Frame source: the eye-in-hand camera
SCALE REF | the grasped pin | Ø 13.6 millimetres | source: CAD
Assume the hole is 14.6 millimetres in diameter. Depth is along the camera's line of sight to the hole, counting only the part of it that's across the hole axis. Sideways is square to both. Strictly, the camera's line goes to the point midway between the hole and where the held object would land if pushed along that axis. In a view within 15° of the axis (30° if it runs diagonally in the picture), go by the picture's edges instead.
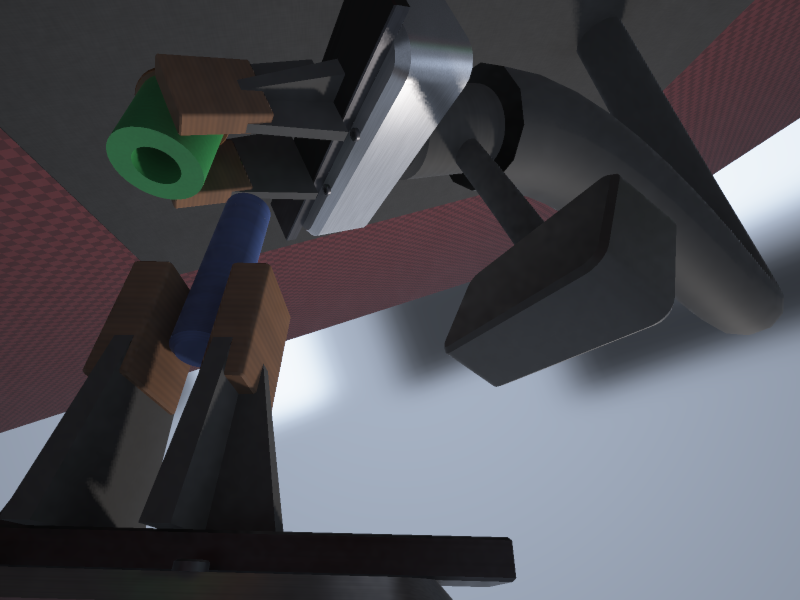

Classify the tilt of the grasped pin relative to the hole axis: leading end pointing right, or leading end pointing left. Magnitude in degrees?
2° right
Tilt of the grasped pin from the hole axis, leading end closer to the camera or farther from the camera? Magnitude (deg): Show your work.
If it were straight, the grasped pin would be seen about 48° from end-on
It's seen about 38° from end-on
Its back end leans 48 - 38 = 10° closer to the camera, so its leading end points farther from the camera
So: 10° farther
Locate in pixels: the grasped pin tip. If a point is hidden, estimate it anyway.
[249, 208]
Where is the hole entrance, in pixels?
[156, 166]
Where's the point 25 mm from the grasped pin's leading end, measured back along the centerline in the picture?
[231, 261]
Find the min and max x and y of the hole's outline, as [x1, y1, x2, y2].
[131, 146, 181, 184]
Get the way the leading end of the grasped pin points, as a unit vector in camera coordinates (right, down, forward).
[-0.03, -0.73, 0.68]
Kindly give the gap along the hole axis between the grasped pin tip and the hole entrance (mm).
11.1
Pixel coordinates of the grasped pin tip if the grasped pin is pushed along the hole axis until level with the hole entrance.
[256, 184]
